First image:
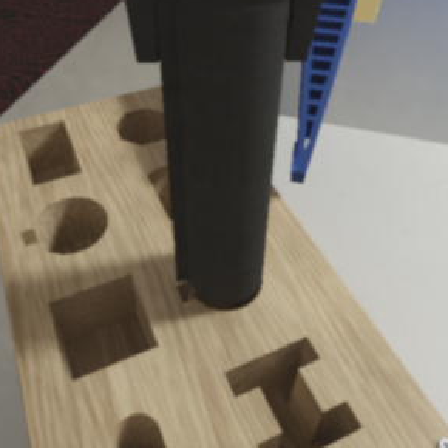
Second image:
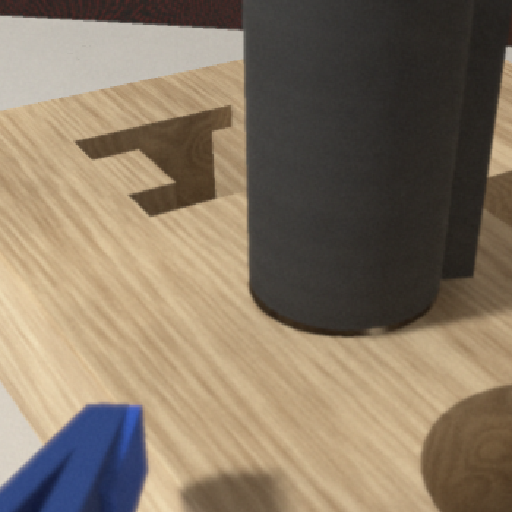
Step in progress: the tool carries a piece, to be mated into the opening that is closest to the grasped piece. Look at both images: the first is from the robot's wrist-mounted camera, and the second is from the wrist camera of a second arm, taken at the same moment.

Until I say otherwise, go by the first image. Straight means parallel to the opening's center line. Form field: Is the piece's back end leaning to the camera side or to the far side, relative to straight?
The back end leans 2° to the far side.

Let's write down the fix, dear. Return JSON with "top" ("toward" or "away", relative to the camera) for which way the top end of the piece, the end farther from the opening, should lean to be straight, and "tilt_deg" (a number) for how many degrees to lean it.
{"top": "toward", "tilt_deg": 2}

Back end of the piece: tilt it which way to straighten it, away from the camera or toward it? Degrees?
Toward the camera, 2°

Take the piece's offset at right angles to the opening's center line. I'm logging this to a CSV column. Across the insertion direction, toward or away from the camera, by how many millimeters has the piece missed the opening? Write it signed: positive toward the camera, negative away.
-1

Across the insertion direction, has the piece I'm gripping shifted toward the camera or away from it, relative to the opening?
It has shifted away from the camera.

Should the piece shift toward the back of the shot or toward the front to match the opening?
Toward the front

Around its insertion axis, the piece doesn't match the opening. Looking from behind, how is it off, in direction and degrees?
Clockwise by 22°
